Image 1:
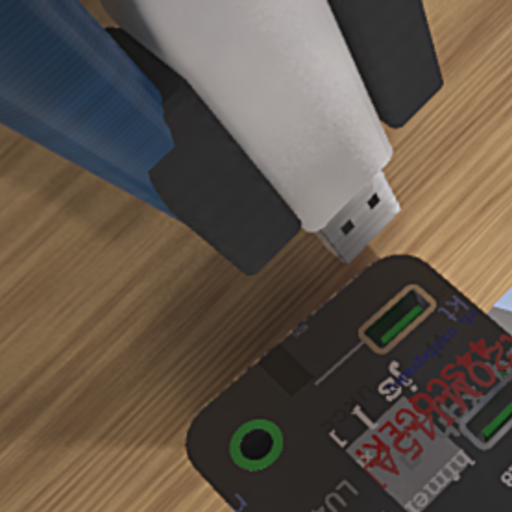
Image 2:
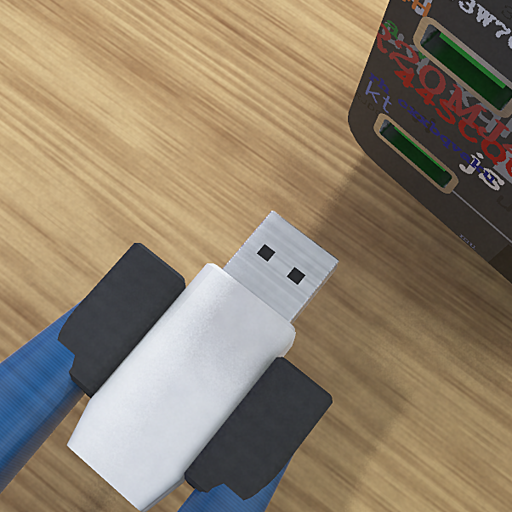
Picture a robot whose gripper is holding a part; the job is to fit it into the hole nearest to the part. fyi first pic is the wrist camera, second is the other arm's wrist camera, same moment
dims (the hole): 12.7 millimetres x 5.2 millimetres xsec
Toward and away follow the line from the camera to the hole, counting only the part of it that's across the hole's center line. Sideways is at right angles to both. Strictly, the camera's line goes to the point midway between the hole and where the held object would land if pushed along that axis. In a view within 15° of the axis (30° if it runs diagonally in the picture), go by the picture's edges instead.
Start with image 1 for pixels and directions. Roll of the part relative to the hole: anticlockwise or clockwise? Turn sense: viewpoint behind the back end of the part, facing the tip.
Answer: Anticlockwise
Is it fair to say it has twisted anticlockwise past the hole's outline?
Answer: Yes
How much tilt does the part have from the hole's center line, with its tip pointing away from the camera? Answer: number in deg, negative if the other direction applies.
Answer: +2
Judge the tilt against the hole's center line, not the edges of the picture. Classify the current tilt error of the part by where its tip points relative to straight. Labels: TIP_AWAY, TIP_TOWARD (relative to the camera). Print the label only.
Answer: TIP_AWAY
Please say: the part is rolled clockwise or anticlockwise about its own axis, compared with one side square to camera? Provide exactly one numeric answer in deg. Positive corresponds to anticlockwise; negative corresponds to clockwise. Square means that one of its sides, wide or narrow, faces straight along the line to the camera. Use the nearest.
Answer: +17
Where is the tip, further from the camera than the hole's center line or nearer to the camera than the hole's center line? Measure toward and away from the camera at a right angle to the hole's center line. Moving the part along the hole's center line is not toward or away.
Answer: Further
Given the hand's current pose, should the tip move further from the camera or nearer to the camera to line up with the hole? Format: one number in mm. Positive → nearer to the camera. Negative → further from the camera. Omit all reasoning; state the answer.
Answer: +3.9
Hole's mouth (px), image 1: (397, 318)
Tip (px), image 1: (364, 229)
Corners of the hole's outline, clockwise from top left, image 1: (362, 332), (412, 288), (431, 305), (381, 350)
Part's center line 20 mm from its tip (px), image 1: (298, 125)
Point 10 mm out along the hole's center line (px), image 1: (383, 289)
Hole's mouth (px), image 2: (414, 153)
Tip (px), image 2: (304, 239)
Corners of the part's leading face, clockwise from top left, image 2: (272, 208), (340, 260), (336, 269), (270, 219)
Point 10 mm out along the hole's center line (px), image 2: (368, 199)
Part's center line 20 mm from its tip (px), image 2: (215, 346)
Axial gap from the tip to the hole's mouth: 19.9 mm
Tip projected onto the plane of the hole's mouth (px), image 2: (396, 149)
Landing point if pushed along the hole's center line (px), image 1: (397, 298)
